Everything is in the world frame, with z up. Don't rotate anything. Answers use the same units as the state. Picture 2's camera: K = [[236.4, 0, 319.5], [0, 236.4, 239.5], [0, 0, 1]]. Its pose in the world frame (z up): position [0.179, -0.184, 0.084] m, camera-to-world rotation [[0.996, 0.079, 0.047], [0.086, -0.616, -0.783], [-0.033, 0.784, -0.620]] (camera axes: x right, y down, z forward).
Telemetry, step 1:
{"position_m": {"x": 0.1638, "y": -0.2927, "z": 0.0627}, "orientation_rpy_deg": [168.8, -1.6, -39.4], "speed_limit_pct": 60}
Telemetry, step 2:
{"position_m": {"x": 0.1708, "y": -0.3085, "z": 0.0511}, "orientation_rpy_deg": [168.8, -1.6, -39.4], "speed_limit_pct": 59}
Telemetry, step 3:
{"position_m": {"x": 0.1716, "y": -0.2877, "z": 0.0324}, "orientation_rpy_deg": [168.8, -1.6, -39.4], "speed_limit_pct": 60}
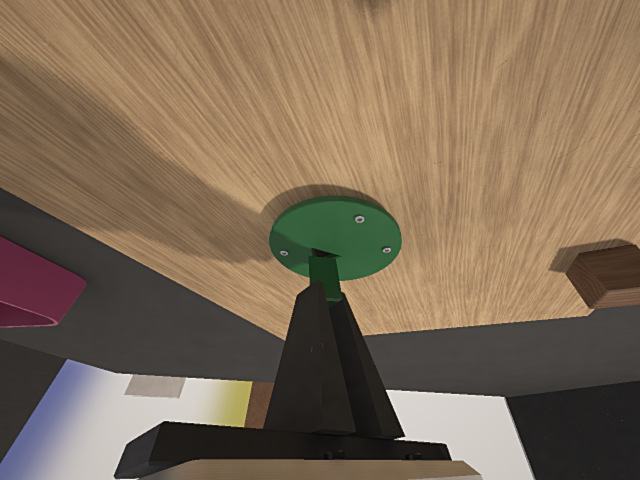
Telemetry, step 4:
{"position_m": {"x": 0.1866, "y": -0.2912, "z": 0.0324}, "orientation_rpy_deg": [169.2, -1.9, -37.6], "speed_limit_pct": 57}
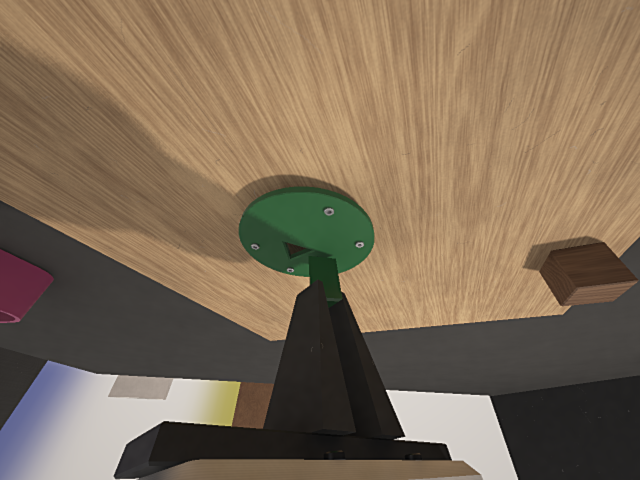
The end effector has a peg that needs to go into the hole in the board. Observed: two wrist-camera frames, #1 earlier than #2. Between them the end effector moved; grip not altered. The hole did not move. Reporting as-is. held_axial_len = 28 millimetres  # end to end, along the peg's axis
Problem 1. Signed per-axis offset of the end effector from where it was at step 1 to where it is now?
{"x": 0.0228, "y": 0.0015, "z": -0.0303}
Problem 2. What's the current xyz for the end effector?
{"x": 0.1866, "y": -0.2912, "z": 0.0324}
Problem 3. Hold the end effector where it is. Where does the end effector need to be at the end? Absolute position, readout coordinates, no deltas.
{"x": 0.1866, "y": -0.2912, "z": 0.0324}
